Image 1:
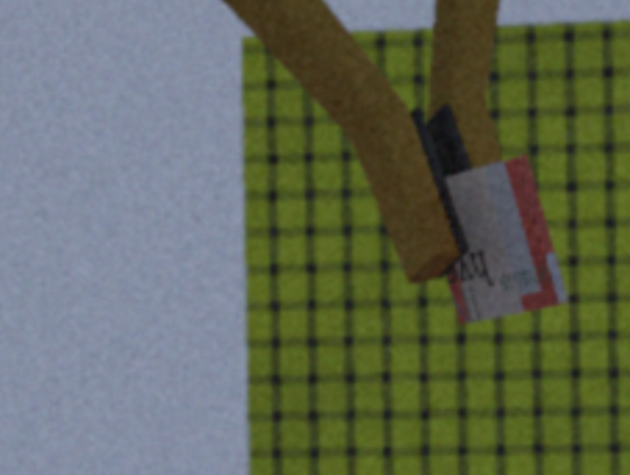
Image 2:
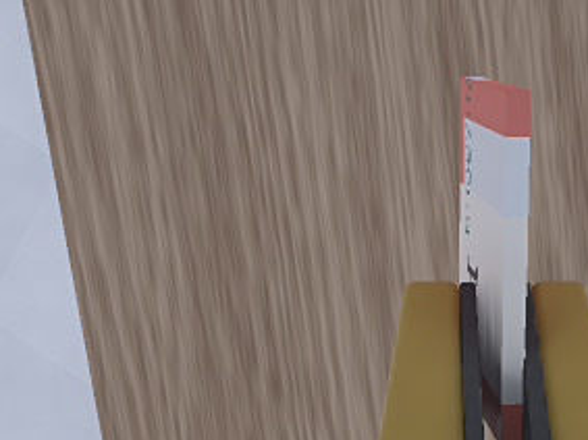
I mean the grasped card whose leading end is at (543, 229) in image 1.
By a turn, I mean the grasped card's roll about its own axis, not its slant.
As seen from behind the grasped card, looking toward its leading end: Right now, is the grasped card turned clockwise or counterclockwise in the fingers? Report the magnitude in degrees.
Clockwise, 7.8 degrees
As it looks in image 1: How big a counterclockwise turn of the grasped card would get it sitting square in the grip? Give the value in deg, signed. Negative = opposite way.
-7.8
